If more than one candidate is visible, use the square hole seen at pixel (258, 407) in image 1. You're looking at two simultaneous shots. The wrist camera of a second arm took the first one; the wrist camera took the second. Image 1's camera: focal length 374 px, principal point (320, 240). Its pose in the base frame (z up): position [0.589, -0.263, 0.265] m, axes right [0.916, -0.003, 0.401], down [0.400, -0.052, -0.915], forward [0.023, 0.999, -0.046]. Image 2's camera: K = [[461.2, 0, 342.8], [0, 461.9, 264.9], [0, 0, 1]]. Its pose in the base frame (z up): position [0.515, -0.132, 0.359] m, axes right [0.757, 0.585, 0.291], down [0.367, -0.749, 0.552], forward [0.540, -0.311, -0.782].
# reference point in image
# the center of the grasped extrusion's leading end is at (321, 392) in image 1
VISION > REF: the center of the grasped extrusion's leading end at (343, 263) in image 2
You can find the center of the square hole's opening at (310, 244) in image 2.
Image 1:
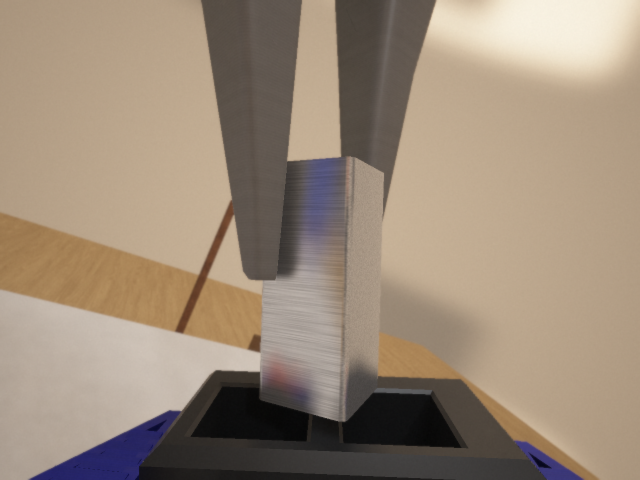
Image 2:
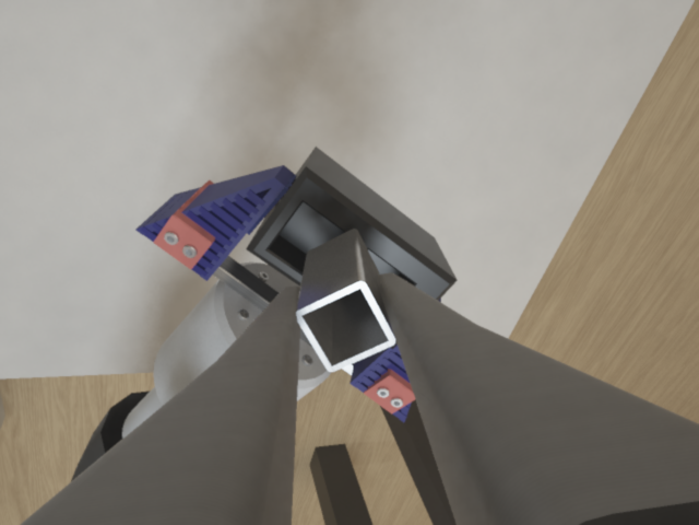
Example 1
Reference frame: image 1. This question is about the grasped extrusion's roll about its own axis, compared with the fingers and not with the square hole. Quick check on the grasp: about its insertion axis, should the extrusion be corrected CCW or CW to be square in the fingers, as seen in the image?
CW
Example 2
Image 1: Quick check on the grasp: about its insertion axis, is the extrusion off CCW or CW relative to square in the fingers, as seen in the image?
CCW
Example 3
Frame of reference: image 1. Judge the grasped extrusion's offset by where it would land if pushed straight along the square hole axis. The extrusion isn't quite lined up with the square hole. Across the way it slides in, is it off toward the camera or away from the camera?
away
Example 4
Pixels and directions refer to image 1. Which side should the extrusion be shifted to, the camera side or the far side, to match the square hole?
The camera side, 1 mm.
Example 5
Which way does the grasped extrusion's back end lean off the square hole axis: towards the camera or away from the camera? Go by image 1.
Away
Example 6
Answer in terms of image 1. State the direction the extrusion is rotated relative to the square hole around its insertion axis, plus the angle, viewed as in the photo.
clockwise, 26°
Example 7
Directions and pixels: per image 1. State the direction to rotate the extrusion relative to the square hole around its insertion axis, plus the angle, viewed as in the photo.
counterclockwise, 26°
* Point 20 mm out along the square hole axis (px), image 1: (260, 315)
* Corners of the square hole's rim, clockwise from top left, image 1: (222, 383), (311, 386), (306, 439), (189, 434)
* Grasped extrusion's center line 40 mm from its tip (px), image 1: (326, 209)
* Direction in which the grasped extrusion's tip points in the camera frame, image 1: [-0.03, 1.00, 0.01]
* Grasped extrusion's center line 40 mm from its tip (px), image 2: (345, 313)
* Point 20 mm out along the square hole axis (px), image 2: (305, 265)
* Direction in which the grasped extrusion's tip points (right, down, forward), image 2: [-0.01, -0.34, 0.94]
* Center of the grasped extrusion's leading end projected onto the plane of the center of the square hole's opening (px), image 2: (343, 261)
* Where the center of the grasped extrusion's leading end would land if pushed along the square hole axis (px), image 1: (320, 404)
